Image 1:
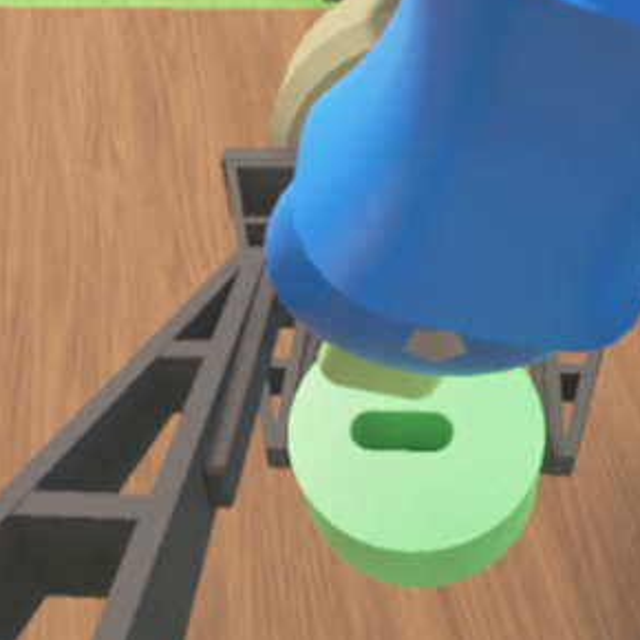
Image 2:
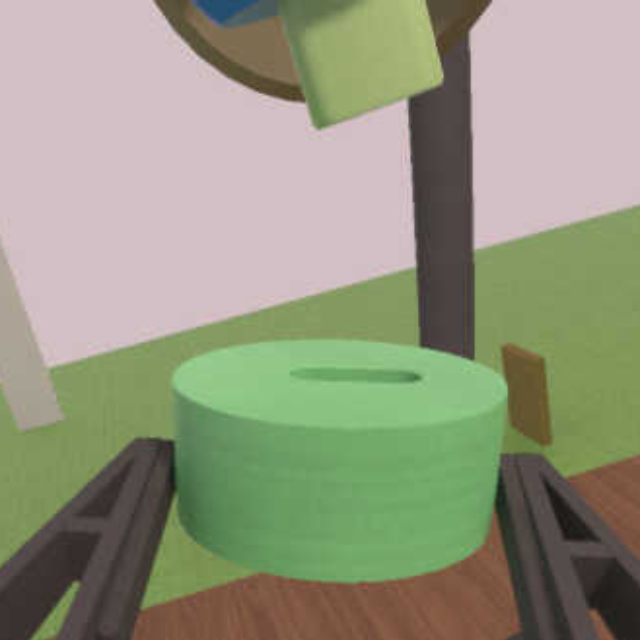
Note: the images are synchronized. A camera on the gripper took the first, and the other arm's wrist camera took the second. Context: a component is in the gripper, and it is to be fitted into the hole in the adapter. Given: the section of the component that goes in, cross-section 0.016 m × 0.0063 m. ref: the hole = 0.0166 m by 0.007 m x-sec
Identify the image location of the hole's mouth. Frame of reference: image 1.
[402, 430]
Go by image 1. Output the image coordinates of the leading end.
[377, 372]
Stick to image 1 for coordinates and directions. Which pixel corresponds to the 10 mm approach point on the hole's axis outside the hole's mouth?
[398, 401]
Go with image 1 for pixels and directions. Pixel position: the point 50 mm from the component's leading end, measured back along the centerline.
[538, 99]
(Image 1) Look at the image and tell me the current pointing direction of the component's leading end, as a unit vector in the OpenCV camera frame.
[-0.28, 0.55, 0.79]
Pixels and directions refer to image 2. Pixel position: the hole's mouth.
[354, 373]
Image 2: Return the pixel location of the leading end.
[378, 107]
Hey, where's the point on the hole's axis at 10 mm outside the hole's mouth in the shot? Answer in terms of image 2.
[358, 292]
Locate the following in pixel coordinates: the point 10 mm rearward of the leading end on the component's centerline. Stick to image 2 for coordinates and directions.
[354, 17]
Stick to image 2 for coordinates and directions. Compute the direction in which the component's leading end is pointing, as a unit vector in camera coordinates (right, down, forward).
[0.32, 0.89, 0.32]
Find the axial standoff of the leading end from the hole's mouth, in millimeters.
31 mm
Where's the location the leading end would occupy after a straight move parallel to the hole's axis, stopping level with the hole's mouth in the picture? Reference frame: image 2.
[364, 360]
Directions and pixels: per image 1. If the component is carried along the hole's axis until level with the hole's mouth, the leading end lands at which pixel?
[390, 470]
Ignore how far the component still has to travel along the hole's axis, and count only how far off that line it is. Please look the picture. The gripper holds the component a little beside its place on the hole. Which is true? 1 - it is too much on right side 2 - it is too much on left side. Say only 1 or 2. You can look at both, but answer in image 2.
1
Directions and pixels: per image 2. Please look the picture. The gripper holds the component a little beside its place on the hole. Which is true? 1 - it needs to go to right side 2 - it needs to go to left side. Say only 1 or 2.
2
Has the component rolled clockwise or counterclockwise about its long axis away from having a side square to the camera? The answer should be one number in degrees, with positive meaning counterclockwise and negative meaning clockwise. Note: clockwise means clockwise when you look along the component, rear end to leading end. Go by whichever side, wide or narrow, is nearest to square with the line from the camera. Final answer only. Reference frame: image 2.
3
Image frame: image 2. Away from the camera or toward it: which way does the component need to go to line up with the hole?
toward
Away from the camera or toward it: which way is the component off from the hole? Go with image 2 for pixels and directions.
away
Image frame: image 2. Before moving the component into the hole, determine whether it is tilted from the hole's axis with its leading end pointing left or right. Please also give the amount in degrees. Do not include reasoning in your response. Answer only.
right, 20°
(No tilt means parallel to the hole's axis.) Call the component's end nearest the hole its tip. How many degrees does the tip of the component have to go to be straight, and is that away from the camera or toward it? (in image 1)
3°, toward the camera
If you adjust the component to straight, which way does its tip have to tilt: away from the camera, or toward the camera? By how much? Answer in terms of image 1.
Toward the camera, 3 degrees
